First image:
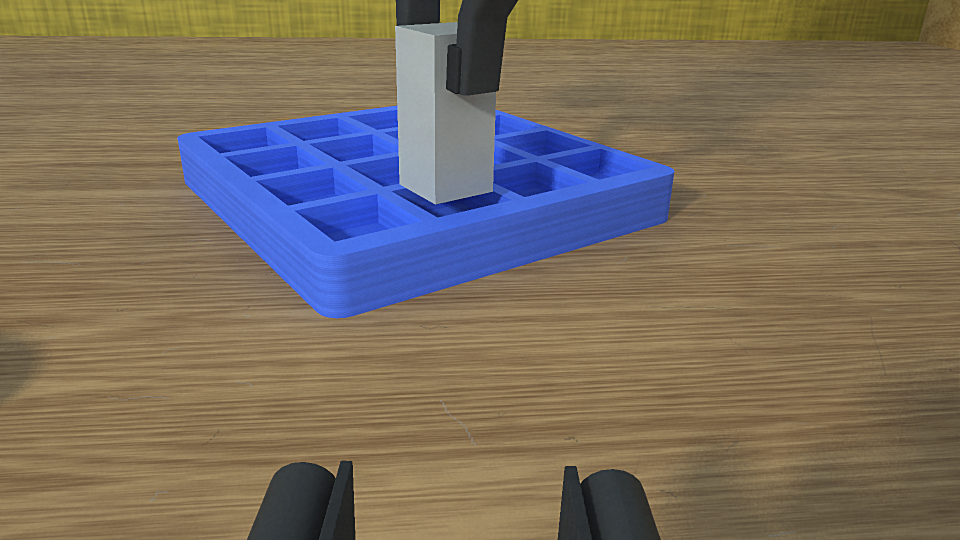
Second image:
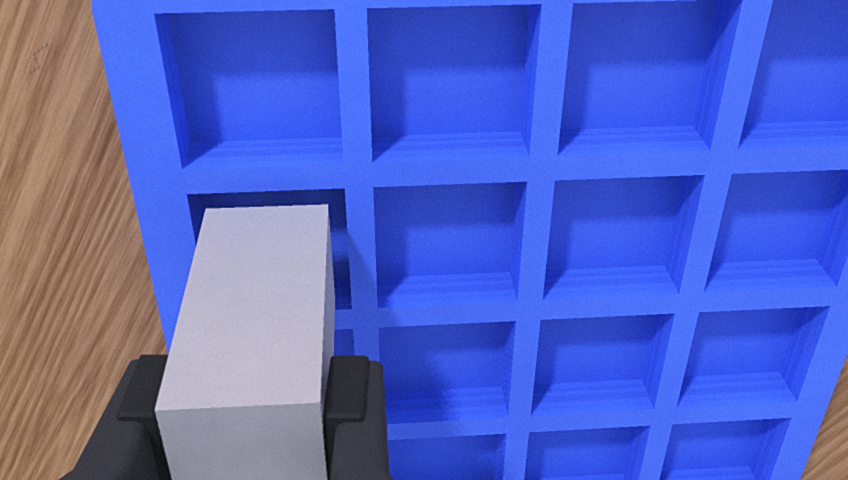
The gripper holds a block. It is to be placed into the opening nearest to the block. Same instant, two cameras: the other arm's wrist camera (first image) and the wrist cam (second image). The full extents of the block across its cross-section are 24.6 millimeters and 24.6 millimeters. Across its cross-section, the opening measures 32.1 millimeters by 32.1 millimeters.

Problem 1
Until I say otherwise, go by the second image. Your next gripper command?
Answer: It's lined up and straight, so push it straight in.

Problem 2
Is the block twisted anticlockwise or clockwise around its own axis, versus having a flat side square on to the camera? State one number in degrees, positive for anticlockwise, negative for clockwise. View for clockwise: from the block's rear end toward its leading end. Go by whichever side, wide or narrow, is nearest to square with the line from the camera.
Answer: 11
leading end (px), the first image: (445, 188)
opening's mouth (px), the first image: (450, 195)
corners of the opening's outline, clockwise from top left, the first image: (391, 191), (462, 176), (512, 200), (437, 217)
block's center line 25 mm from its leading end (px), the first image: (445, 120)
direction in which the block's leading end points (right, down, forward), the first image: [-0.02, 0.90, 0.44]
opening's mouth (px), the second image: (273, 254)
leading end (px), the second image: (273, 255)
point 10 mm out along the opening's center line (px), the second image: (270, 283)
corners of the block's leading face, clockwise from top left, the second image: (205, 208), (328, 204), (335, 298), (221, 303)
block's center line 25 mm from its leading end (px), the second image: (263, 333)
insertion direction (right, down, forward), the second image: [-0.08, -0.57, 0.82]
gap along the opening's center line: 3.2 mm
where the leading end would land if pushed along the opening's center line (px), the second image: (274, 246)
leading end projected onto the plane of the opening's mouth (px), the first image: (445, 196)

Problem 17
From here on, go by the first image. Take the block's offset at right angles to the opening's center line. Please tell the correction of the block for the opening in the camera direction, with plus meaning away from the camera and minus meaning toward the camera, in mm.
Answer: +0.9 mm

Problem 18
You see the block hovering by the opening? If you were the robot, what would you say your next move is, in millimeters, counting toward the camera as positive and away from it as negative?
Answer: -0.9 mm

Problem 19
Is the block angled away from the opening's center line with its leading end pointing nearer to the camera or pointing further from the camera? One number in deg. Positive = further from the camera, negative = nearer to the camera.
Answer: 0

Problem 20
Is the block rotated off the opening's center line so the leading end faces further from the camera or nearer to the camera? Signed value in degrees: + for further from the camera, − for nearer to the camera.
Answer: 0
